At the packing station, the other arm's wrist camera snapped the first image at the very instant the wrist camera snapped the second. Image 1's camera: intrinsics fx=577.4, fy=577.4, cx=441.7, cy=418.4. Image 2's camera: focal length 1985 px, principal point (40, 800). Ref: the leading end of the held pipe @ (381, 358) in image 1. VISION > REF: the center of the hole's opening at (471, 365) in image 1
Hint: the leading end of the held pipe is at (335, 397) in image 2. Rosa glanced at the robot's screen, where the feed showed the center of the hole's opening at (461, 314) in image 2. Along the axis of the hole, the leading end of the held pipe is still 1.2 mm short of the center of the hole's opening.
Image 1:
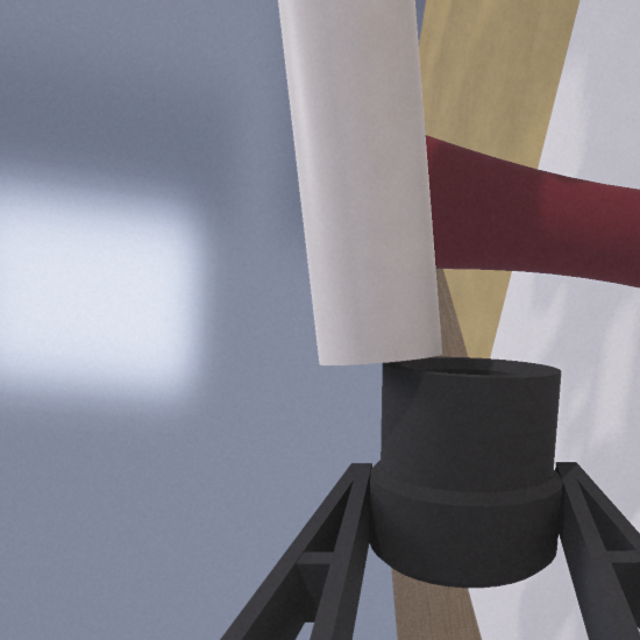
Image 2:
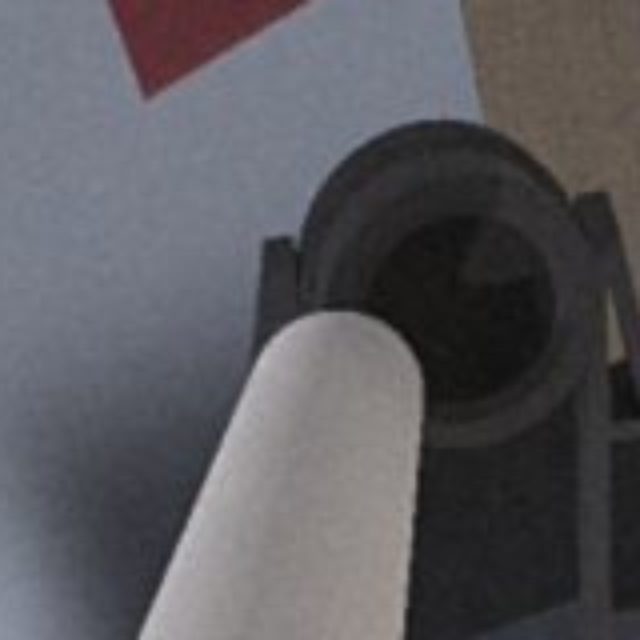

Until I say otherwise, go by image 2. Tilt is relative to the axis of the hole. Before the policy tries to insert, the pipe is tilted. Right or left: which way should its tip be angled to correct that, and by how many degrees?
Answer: Left, 6.8 degrees

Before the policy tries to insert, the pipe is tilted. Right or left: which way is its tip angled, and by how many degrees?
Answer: Right, 6.8 degrees

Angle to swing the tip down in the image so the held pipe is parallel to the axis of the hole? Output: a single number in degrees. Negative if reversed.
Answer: -0.6

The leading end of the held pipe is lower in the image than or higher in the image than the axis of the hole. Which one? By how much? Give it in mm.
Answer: lower, 8 mm
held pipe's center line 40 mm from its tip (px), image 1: (351, 44)
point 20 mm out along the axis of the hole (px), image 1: (478, 226)
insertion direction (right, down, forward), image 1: [-0.04, 0.98, 0.20]
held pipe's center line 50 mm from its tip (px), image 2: (296, 554)
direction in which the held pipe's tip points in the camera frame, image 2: [0.19, -0.42, 0.89]
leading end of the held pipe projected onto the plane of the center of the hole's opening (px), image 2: (334, 394)
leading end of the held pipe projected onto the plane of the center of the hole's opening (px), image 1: (381, 367)
